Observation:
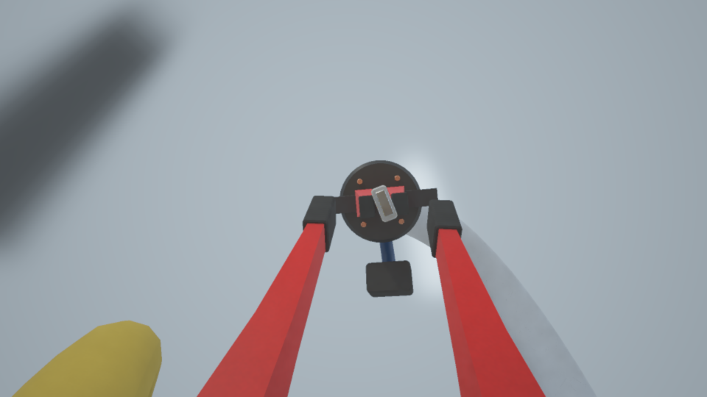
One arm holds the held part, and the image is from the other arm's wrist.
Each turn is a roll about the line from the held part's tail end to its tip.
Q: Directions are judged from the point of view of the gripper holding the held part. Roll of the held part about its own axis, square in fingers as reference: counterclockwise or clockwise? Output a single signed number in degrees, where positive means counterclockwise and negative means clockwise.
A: -17
